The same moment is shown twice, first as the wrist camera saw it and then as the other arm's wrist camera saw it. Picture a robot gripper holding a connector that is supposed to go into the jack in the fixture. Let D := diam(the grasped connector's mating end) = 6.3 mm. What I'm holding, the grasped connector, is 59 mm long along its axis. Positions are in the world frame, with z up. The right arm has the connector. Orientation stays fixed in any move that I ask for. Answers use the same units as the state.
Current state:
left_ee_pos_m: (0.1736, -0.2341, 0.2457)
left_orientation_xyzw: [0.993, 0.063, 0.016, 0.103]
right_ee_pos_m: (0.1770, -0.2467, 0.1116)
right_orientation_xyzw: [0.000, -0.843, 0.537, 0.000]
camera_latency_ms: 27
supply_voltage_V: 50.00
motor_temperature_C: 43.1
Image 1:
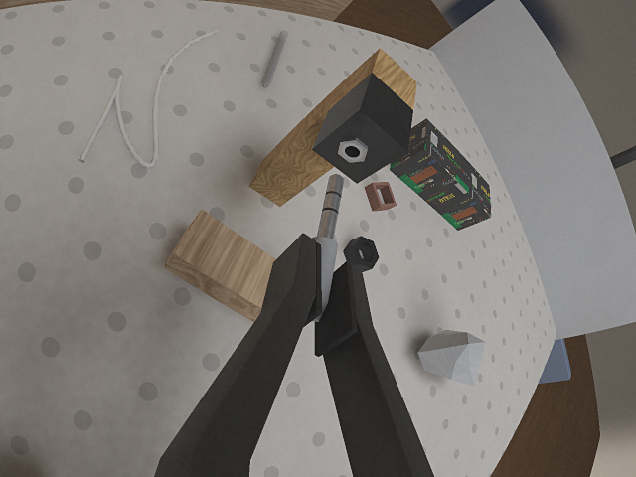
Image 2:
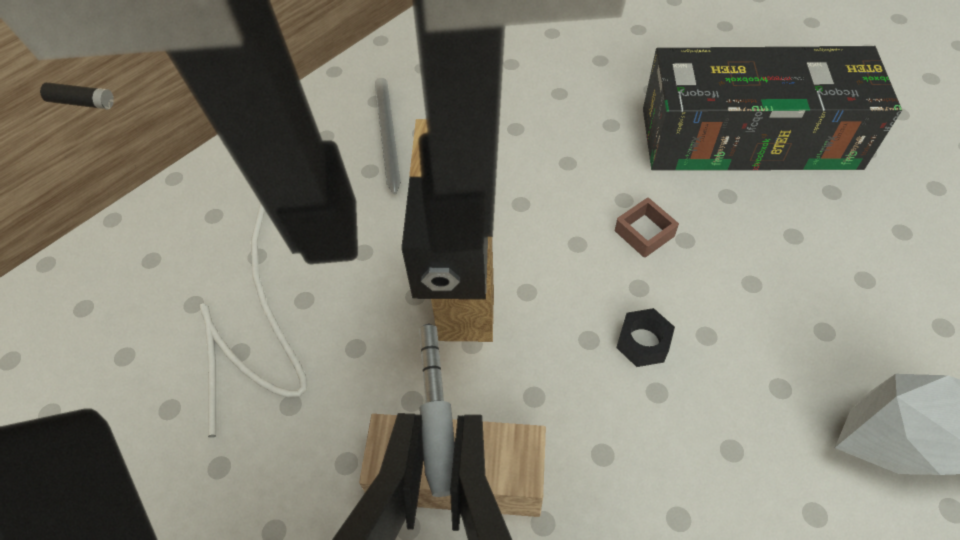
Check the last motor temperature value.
43.1 C
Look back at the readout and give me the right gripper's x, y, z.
(0.1770, -0.2467, 0.1116)
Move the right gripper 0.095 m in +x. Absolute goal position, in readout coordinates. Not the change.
(0.2720, -0.2467, 0.1116)
